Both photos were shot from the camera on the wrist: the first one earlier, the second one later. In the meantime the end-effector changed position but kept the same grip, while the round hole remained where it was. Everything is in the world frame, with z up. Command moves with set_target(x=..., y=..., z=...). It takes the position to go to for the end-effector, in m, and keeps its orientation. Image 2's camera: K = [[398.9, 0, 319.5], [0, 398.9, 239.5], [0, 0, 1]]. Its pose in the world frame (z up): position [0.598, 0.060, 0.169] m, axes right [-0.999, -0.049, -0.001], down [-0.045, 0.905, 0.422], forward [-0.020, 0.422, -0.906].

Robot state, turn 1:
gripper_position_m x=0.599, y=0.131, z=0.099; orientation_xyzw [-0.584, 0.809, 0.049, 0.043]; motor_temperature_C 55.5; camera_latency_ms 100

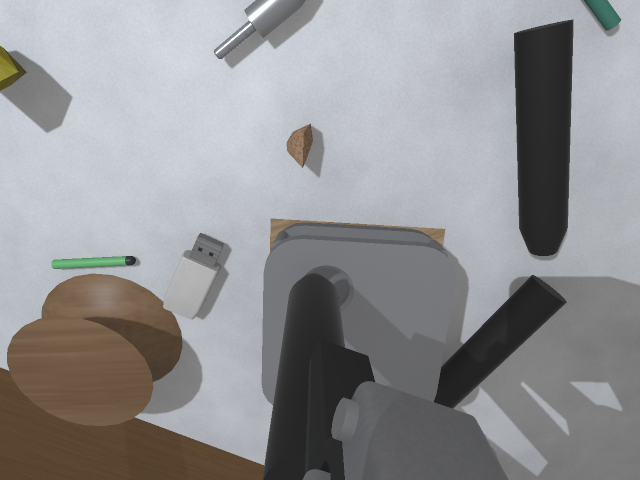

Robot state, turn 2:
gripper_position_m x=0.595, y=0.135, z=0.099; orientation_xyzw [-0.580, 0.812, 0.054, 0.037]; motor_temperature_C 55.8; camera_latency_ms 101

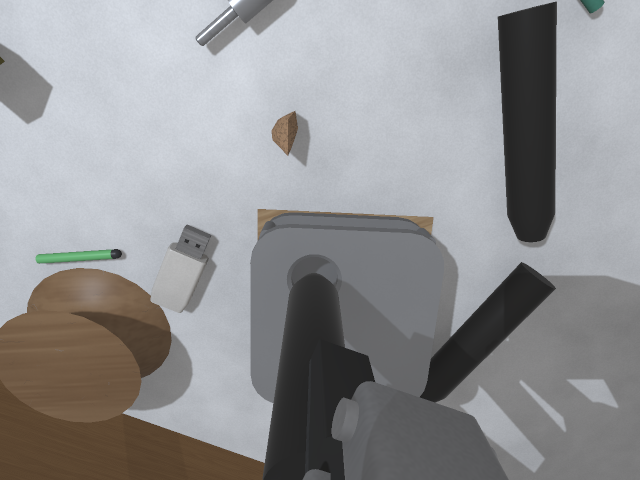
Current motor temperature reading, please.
55.8 C
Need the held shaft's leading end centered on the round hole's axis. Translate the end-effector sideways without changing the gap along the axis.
set_target(x=0.595, y=0.135, z=0.099)
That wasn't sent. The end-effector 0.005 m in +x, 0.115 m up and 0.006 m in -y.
set_target(x=0.600, y=0.129, z=0.214)
